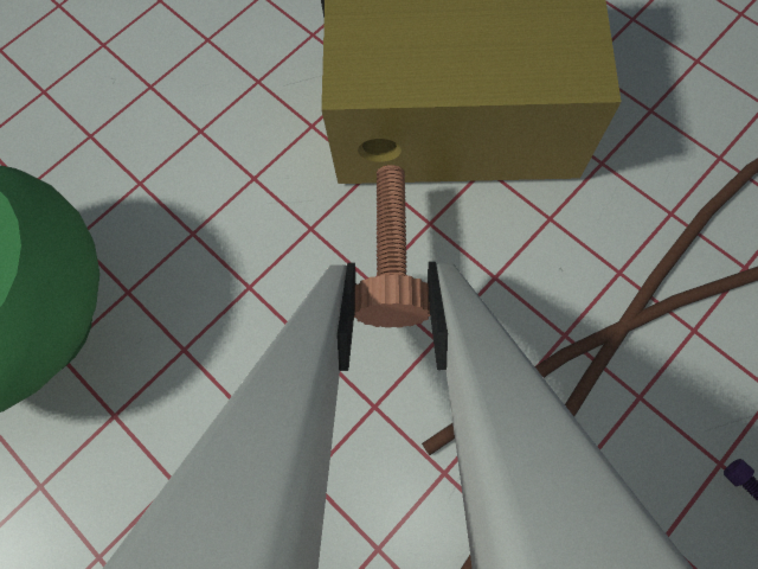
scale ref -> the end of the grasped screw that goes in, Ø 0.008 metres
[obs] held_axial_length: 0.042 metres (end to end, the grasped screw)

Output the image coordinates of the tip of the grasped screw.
x=390, y=172
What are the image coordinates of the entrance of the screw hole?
x=379, y=150
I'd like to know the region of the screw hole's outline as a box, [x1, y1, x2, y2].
[362, 141, 396, 159]
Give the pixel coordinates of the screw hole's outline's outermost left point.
x=362, y=150
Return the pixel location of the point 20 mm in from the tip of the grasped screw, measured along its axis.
x=391, y=238
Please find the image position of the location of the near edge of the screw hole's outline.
x=379, y=141
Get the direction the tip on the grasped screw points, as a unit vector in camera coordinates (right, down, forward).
[-0.01, -0.93, 0.36]
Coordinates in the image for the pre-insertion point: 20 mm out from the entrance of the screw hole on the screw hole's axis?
x=379, y=217
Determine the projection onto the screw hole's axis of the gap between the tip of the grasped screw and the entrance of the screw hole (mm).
5.8
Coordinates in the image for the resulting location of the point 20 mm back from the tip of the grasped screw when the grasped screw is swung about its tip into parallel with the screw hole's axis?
x=391, y=239
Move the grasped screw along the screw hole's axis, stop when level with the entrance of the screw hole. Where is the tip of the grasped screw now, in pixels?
x=390, y=153
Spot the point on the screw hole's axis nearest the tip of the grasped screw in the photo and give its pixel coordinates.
x=379, y=169
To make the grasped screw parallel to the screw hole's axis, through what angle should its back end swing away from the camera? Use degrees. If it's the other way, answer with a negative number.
2.7
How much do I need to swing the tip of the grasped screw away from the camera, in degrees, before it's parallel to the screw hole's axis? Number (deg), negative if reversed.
-2.7
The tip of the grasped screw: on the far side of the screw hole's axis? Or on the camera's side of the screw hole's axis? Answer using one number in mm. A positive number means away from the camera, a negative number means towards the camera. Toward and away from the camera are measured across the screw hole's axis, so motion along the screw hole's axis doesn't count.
1.8
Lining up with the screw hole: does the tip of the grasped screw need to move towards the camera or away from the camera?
Towards
